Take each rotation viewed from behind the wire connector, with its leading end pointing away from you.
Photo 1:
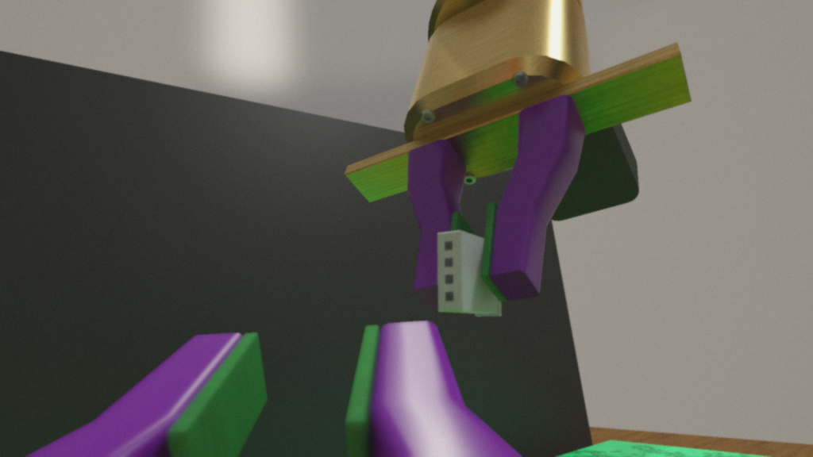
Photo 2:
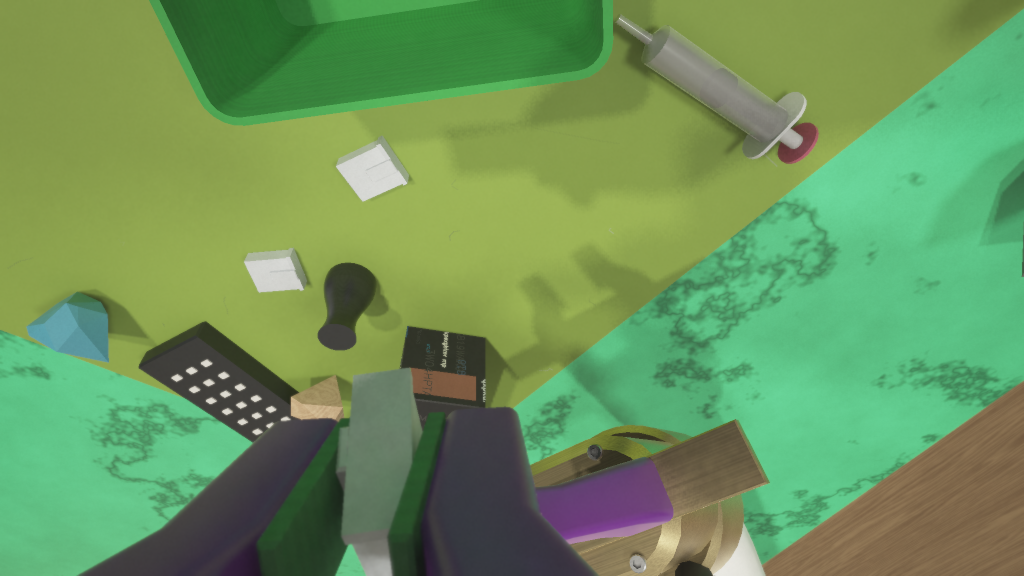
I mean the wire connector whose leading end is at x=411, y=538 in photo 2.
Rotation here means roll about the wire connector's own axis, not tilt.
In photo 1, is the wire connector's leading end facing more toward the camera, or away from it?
toward
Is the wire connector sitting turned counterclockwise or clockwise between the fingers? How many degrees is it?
counterclockwise, 6 deg
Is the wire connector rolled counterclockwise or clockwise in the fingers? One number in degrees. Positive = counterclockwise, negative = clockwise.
6
